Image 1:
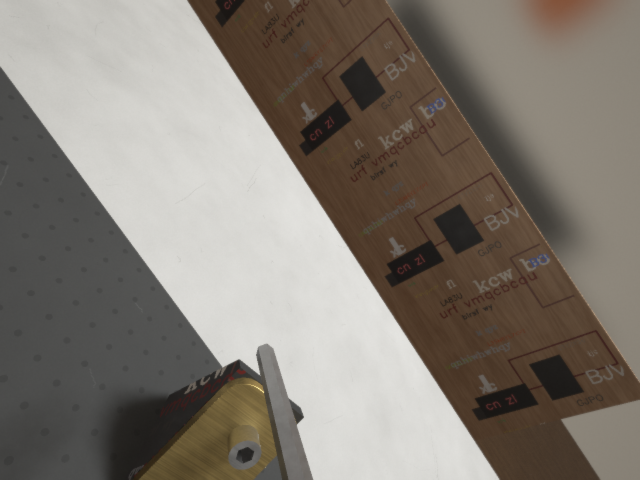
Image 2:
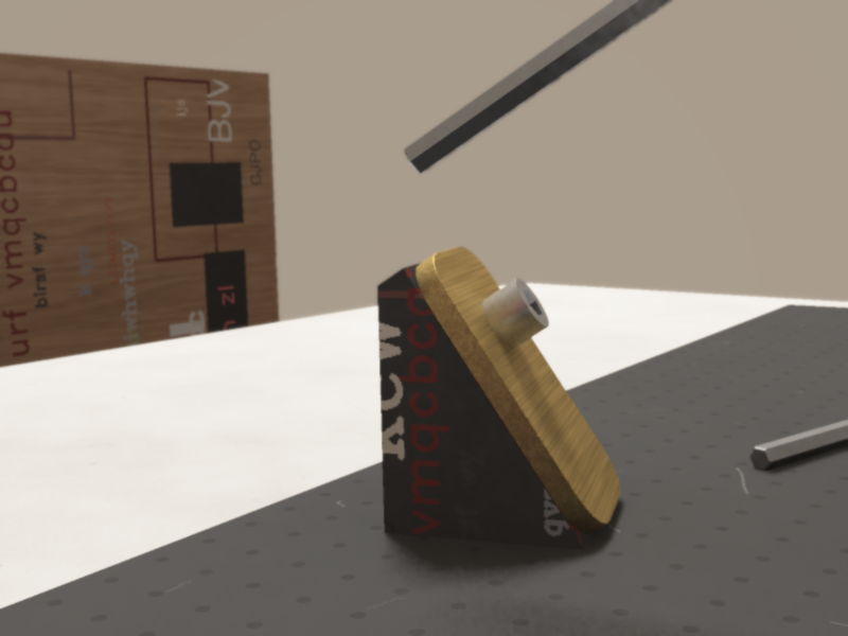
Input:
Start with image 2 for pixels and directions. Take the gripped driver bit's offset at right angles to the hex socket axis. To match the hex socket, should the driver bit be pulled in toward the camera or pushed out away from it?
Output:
Pushed out

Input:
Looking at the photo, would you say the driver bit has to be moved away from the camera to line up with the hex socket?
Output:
Yes

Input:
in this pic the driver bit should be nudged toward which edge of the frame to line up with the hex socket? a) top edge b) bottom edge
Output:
b

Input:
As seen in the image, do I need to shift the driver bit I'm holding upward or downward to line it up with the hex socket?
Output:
downward

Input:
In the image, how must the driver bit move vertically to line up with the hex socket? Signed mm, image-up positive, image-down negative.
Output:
-35.1 mm
